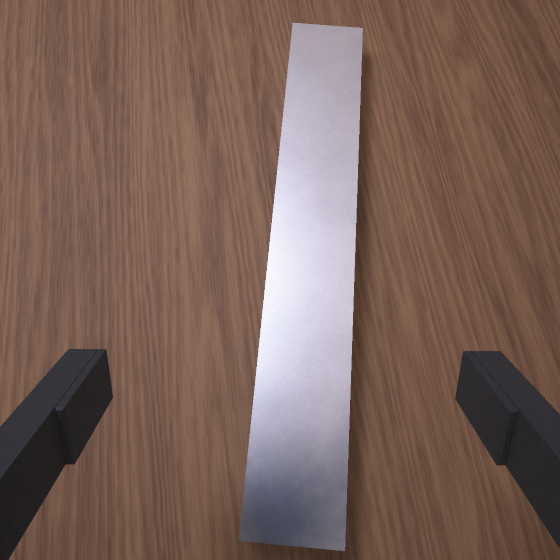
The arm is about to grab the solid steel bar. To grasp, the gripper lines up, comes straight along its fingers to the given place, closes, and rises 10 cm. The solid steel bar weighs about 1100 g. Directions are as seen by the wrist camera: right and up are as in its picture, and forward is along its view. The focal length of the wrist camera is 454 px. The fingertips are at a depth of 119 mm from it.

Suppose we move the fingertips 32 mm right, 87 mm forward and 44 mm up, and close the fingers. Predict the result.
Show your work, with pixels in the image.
Open fingertips: [253, 237] and [453, 238]
Their height above the table: 12 mm
Way in: clear.
The fingers overlap it by 11 mm from their tips.
Width at the pads: 37 mm
Once gripped, the pads press on it head-on.
Weight: about 1100 g
Center of mass: [312, 239]
The pads can hold that.
Answer: It's held firmly, and lifts cleanly.
